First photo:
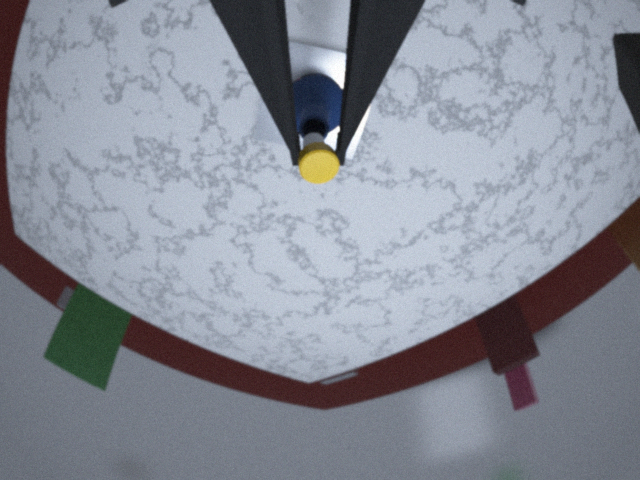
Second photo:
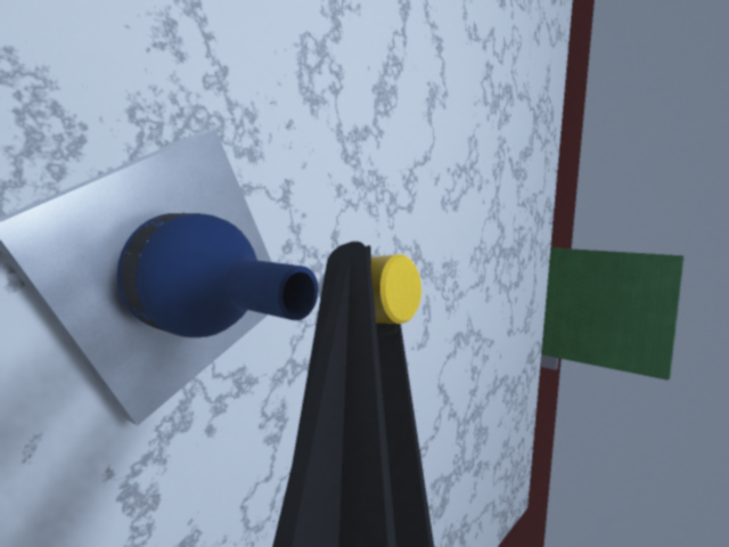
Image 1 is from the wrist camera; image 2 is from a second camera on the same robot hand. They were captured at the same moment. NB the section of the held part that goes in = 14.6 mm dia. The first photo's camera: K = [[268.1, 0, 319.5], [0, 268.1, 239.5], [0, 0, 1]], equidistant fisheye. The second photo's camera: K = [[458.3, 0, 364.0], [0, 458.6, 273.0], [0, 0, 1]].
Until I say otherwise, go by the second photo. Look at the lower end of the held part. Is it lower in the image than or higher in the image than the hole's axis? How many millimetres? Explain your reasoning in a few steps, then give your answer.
Tip at (332, 290), hole at (299, 293)
Gap along the axis ≈ 12.8 mm
Pushed straight in, it lands at (305, 285)
Its miss has a component of 8.4 px toward the top of the picture
Scale that way ≈ 2.89 px/mm
Offset = 8.4 / 2.89 = 2.9 mm
Final answer: Higher, 2.9 mm
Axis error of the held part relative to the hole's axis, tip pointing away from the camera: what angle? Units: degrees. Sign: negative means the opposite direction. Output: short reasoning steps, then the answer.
If it were straight, the held part would be seen about 48° from end-on
It's seen about 46° from end-on
Its rear end leans 48 - 46 = 2° nearer to the camera, so its tip points further from the camera
Final answer: 2
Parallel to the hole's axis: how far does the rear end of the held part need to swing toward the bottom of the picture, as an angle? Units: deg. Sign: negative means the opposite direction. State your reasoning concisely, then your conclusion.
Tip at (332, 290)
20 mm back along its center line: (380, 289)
If it were straight, that would be at (381, 298)
The difference has a component of 8.5 px toward the top of the picture
At about 3.29 px/mm, that's 8.5 / 3.29 = 2.6 mm
Its rear end leans asin(2.6 / 20) = 7° that way, so its tip points toward the bottom of the picture
Final answer: 7
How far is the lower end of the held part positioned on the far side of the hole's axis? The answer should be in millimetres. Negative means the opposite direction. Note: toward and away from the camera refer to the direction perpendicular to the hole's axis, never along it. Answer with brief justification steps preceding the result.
The second photo: tip at (332, 290), hole at (299, 293)
The first photo: tip at (313, 142), hole at (314, 129)
Let g be the gap along the axis, d the offset away from the second photo's camera, and s the offset downward in the second photo
s ≈ -2.9 mm
In the second photo it looks 10.6 mm out along the axis: 0.7 g + 0.71 d + 0.01 s = 10.6
In the first photo it looks -0.1 mm across the axis (right is positive): -0.79 d - 0.61 s = -0.1
Solving: g = 12.8 mm, d = 2.4 mm
Final answer: 2.4
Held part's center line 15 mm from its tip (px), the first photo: (316, 155)
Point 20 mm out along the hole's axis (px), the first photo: (313, 141)
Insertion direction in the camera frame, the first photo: [-0.01, -0.68, 0.73]
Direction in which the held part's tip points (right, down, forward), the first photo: [-0.12, -0.73, 0.67]
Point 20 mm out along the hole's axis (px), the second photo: (343, 301)
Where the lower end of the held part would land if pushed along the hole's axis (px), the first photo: (313, 135)
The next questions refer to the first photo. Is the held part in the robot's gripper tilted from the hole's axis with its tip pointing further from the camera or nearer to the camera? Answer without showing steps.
Nearer
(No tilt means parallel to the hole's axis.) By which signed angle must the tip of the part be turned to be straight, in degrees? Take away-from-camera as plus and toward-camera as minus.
+4°
